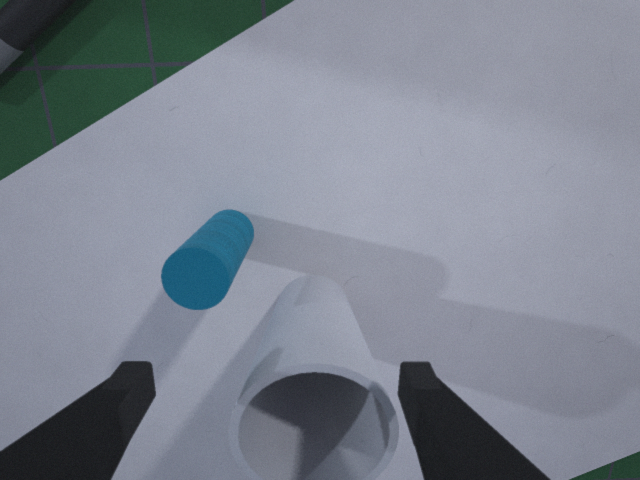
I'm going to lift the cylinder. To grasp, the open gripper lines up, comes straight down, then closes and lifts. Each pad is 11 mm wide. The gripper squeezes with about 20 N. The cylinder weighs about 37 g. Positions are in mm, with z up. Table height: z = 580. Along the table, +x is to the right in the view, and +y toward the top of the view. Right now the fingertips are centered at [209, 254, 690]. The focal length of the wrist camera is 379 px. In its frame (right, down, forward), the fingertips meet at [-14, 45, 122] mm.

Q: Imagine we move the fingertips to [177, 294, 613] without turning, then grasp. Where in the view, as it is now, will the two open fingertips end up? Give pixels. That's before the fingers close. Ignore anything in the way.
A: [139, 204] and [302, 206]

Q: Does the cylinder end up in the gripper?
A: No.

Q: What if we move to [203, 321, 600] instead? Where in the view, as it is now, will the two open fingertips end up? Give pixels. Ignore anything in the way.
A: [197, 145] and [354, 147]

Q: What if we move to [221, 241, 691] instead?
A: [193, 414] and [430, 413]

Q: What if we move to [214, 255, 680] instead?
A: [178, 358] and [404, 358]

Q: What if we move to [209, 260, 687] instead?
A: [156, 356] and [397, 356]

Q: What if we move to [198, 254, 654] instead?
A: [161, 323] and [352, 323]

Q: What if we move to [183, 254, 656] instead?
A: [121, 325] and [315, 326]
